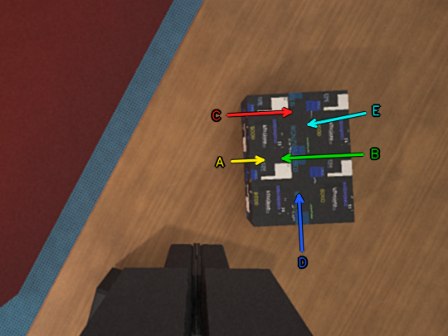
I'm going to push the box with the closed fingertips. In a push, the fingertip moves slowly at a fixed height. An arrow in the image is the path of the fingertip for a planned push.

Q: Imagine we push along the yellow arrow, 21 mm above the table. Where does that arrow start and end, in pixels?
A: From [231, 161] to [263, 159]

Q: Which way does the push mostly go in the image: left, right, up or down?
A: right

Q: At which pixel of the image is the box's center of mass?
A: [293, 158]

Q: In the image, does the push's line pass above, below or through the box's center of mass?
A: Through it

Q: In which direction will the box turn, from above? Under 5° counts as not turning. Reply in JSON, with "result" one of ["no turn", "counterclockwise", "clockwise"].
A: {"result": "no turn"}
